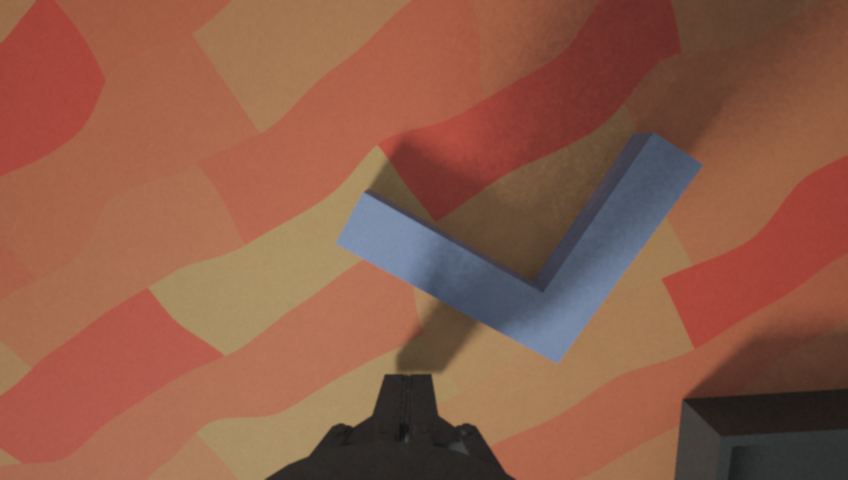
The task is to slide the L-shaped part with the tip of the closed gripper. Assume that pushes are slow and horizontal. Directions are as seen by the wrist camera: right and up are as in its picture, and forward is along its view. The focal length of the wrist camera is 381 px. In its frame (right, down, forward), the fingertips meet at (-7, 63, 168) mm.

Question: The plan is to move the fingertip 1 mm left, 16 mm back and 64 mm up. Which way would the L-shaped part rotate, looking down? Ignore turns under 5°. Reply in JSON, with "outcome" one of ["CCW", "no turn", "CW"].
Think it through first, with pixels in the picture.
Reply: The push goes from (408, 383) to (404, 237).
In the picture, it goes mostly up.
The center of mass is at (522, 257).
The push's line passes left of the center of mass.
Pushing up, left of the center of mass, turns it clockwise.
Answer: {"outcome": "CW"}
